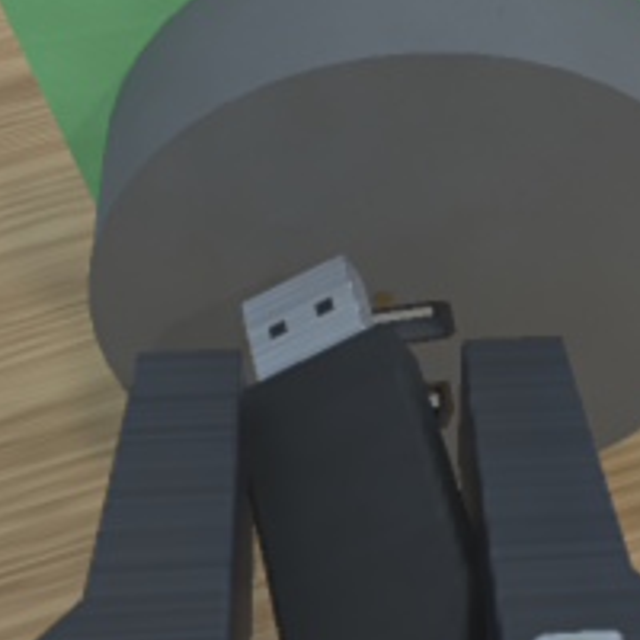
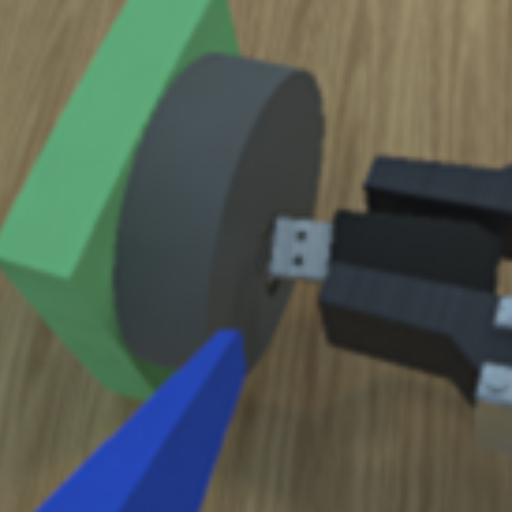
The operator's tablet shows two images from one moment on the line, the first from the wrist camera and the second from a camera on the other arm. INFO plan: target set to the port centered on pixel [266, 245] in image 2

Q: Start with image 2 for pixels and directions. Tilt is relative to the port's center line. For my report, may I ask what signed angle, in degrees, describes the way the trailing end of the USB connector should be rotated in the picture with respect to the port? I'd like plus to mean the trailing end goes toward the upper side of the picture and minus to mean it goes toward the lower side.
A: -9°

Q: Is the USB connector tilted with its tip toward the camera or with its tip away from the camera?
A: It's tilted 6° with its tip toward the camera.

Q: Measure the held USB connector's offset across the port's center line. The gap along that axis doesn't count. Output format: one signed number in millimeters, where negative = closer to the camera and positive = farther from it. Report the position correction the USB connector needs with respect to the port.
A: 17

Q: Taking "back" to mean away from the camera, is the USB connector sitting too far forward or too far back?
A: too far forward
